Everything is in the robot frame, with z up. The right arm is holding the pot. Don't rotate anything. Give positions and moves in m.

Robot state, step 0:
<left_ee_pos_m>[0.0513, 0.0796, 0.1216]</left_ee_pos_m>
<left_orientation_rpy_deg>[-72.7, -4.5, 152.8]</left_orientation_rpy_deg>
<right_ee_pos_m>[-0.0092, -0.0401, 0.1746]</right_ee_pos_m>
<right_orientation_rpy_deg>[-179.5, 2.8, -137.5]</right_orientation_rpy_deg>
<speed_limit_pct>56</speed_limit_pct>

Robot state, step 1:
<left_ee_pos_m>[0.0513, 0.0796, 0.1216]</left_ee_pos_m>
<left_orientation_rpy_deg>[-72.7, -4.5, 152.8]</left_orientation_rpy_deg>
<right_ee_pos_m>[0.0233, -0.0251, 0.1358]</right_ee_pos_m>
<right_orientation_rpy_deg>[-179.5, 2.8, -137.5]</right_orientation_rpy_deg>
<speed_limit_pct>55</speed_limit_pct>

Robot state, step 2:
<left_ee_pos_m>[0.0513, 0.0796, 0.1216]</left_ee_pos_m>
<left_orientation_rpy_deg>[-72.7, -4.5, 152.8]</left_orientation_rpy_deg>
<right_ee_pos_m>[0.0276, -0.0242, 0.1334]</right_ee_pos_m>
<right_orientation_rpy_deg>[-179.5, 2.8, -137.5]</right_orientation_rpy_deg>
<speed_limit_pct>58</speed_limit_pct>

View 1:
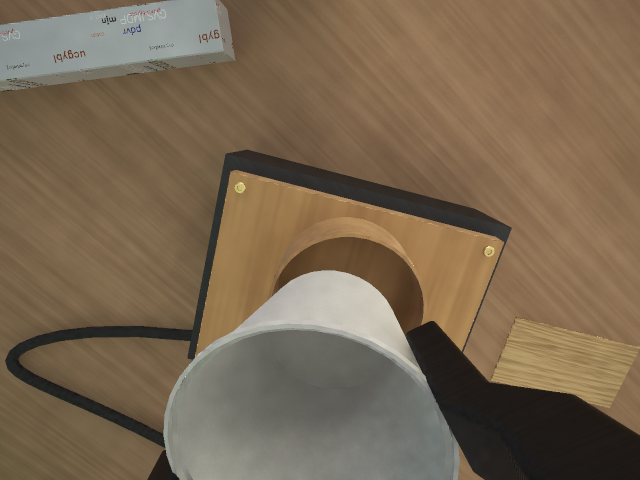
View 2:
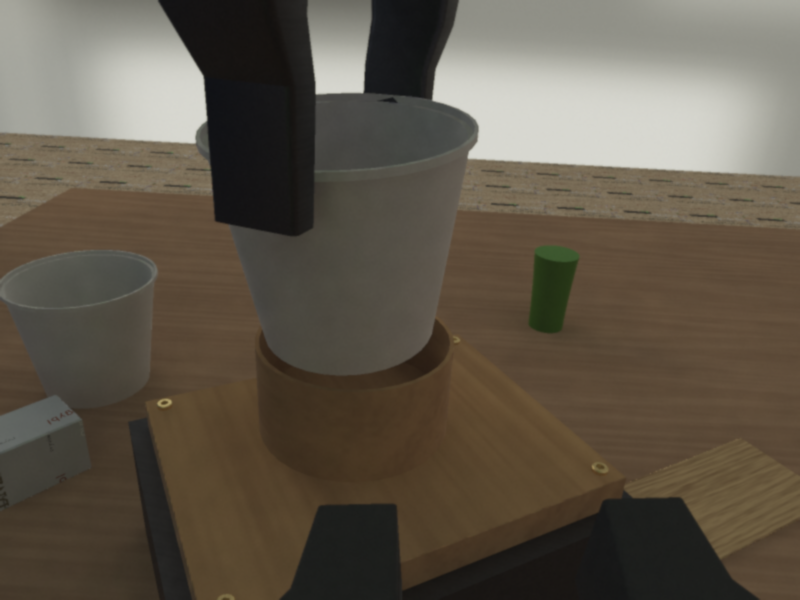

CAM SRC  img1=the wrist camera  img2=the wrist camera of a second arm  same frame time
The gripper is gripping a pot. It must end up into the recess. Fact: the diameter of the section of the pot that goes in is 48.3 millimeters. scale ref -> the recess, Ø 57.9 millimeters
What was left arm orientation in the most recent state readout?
[-72.7, -4.5, 152.8]
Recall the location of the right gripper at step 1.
[0.0233, -0.0251, 0.1358]
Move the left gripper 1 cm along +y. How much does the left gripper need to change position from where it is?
[0.0000, 0.0100, 0.0000]
